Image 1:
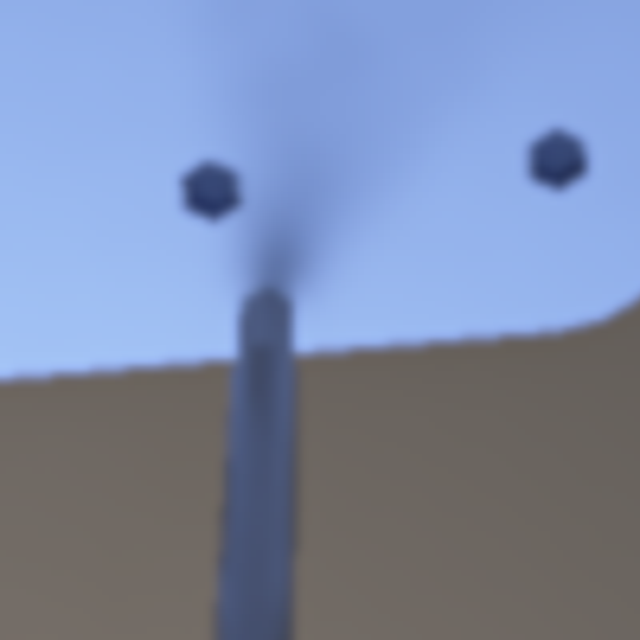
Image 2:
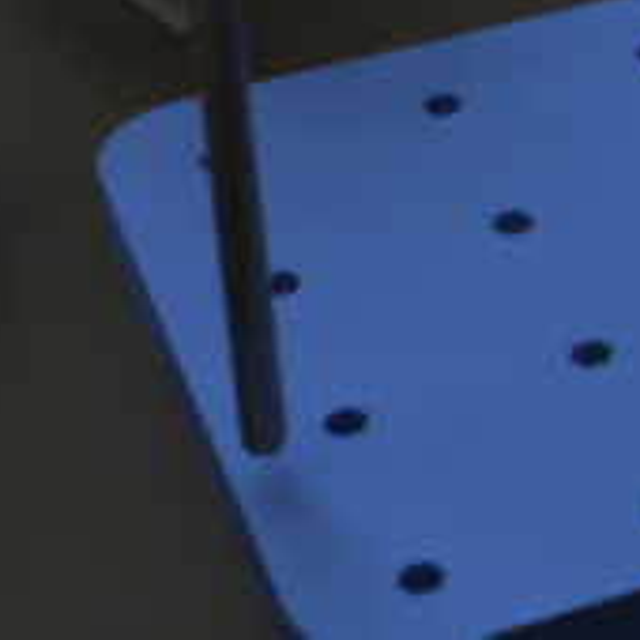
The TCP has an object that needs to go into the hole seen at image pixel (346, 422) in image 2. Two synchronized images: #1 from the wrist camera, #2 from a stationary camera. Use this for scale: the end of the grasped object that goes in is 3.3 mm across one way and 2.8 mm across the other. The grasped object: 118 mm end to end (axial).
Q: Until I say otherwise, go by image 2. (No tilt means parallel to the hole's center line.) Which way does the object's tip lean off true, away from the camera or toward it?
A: Away

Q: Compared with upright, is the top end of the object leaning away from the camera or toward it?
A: toward

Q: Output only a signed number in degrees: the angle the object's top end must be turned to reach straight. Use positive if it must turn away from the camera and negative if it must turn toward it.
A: 2

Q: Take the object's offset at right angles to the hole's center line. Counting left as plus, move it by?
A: -5.6 mm

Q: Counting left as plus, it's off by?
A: 5.6 mm

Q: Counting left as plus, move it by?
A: -5.6 mm

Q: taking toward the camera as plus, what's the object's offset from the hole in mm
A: +3.6 mm

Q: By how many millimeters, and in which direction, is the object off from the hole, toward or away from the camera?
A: 3.6 mm toward the camera
